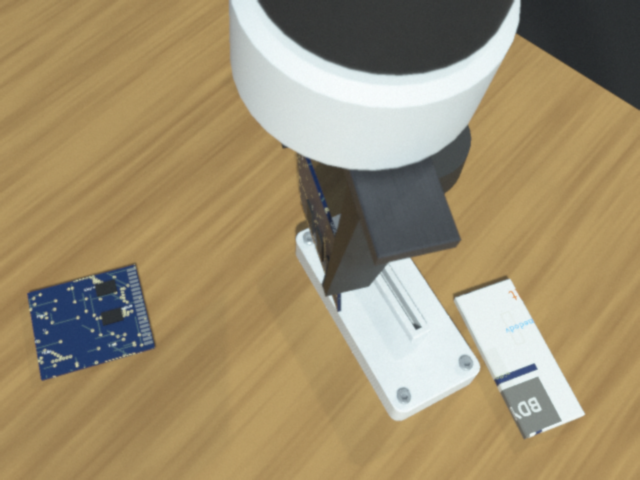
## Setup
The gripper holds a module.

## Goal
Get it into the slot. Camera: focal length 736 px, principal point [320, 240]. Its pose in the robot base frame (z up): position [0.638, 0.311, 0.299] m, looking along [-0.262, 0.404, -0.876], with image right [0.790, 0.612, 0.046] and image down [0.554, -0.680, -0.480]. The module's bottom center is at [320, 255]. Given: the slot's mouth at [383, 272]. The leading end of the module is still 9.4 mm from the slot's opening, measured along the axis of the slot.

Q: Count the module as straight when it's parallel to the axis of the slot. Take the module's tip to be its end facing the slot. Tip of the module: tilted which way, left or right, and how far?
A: 5° to the right
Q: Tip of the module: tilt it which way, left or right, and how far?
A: 5° to the left
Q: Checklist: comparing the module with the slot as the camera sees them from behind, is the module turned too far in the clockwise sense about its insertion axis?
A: Yes
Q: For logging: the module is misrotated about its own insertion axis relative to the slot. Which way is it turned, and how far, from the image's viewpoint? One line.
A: clockwise 13 degrees
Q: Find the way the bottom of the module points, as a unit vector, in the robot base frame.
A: [0.12, -0.05, -0.99]
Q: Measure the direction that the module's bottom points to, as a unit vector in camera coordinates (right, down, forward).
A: [0.02, 0.58, 0.82]
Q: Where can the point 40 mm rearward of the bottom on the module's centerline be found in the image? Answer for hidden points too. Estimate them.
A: [318, 195]
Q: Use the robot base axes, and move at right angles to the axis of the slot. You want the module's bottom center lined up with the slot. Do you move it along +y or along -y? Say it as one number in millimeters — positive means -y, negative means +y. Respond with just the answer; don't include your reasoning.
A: -14.7
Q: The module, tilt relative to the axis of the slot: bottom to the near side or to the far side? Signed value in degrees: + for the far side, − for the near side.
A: -6
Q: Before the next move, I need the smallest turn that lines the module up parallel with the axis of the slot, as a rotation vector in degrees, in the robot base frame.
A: [3, 7, 0]
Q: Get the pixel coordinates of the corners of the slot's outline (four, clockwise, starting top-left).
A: [347, 222], [353, 219], [422, 327], [415, 330]
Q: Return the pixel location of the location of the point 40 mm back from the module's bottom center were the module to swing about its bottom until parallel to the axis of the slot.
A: [325, 205]
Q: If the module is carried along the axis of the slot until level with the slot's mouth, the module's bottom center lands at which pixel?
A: [319, 266]
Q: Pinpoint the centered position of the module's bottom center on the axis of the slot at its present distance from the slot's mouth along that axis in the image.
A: [386, 263]
